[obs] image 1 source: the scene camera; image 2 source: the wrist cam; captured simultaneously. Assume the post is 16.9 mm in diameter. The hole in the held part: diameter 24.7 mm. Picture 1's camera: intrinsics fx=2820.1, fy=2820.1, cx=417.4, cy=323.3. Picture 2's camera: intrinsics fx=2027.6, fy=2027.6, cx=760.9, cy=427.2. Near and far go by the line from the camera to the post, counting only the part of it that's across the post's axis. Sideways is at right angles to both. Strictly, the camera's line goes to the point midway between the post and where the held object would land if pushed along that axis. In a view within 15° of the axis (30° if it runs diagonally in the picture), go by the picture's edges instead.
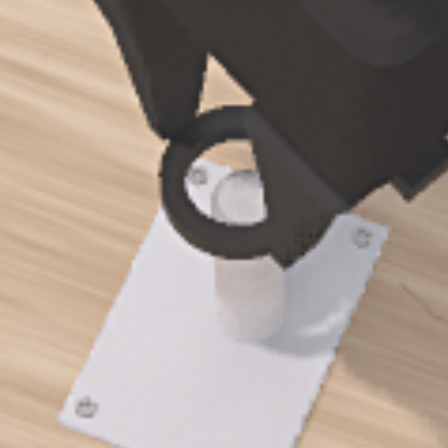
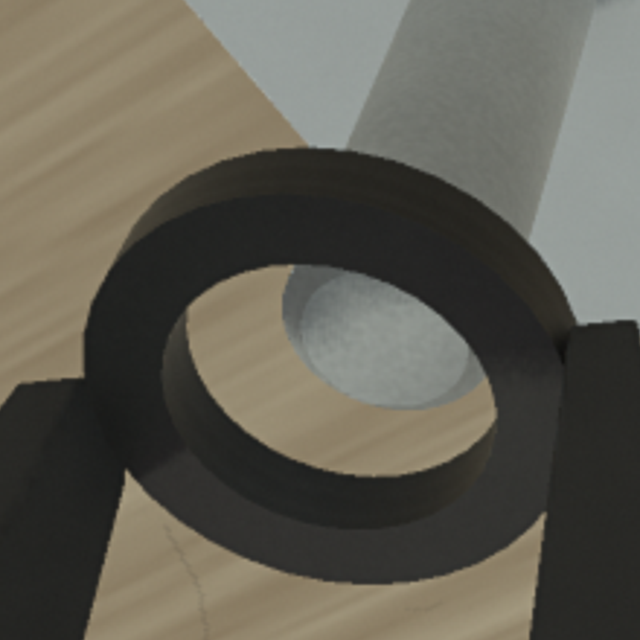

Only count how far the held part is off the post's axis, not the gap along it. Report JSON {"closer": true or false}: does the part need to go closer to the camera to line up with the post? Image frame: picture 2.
{"closer": true}

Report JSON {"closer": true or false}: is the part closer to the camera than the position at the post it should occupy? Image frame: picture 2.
{"closer": false}

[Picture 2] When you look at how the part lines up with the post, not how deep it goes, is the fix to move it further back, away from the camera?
No

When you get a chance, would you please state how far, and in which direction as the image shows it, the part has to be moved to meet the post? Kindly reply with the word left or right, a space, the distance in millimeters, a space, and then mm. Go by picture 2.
right 2.2 mm

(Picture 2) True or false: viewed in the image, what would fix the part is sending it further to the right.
True

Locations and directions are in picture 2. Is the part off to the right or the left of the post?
It's off to the left.
